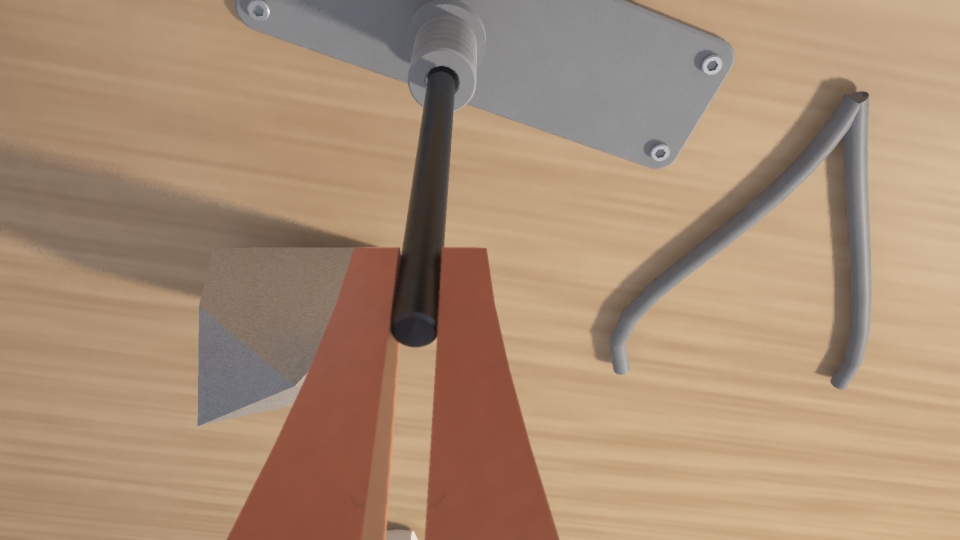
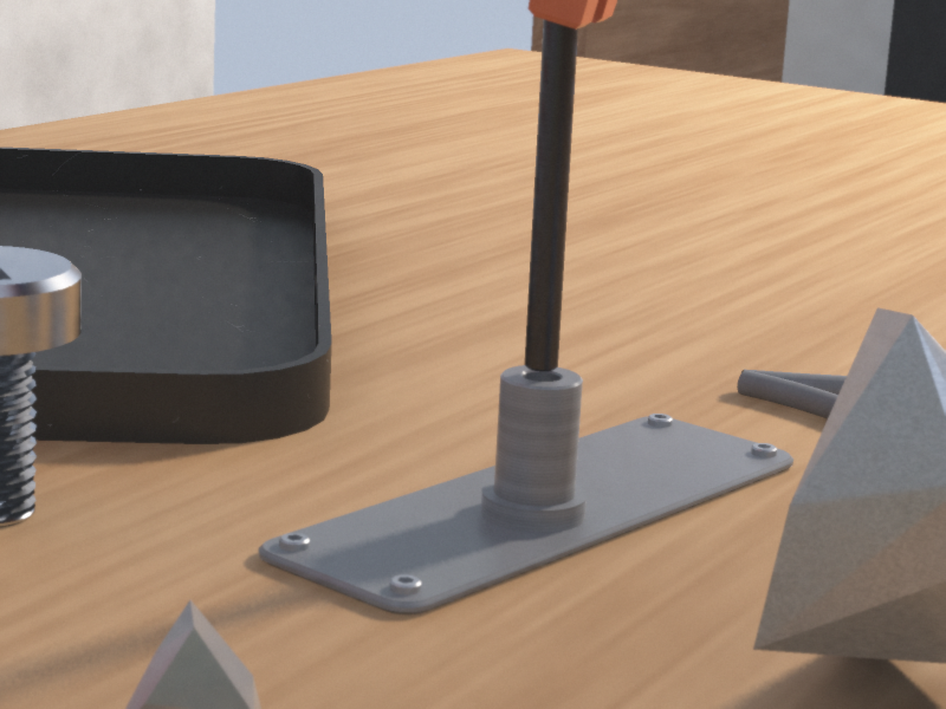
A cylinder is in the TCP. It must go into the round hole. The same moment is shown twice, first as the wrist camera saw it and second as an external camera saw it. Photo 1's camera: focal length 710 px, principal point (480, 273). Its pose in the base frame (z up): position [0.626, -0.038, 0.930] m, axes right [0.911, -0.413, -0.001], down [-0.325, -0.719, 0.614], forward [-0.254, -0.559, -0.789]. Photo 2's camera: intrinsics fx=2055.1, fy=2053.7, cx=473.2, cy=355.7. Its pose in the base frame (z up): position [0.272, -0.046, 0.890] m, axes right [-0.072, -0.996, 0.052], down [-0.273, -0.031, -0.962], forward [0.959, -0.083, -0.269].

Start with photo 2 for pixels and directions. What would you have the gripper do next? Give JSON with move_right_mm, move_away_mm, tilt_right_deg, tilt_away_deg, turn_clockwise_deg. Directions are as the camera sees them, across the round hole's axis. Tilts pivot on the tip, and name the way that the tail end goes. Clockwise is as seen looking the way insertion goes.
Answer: {"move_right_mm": 0.2, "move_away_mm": 0.0, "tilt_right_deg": 0, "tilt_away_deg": 0, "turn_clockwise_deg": 0}
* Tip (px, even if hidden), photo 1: (441, 84)
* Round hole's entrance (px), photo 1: (442, 82)
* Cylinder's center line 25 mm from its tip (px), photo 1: (434, 143)
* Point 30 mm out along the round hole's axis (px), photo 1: (434, 155)
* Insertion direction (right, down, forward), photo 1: [0.00, -0.61, 0.79]
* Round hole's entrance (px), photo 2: (541, 375)
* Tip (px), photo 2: (541, 367)
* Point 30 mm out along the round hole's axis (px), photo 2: (553, 197)
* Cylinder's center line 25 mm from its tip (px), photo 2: (549, 218)
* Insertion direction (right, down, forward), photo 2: [-0.05, 0.96, 0.27]
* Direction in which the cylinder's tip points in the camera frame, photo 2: [-0.05, 0.96, 0.27]
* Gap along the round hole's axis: 1.4 mm
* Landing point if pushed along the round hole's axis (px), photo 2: (540, 375)
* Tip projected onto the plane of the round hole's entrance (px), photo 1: (441, 81)
